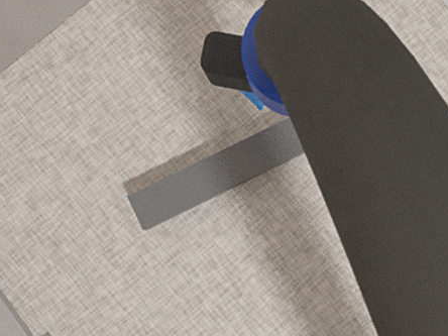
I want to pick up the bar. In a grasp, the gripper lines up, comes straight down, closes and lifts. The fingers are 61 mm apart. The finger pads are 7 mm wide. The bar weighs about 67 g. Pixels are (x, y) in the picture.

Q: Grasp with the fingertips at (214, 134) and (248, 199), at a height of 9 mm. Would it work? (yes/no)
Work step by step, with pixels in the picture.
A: Way in: clear.
The fingers overlap it by 6 mm from their tips.
Width at the pads: 30 mm
Once gripped, the pads press on it head-on.
Weight: about 67 g
Center of mass: (222, 171), 9 mm horizontally from the middle of where it's gripped
The pads can hold that.
Answer: yes
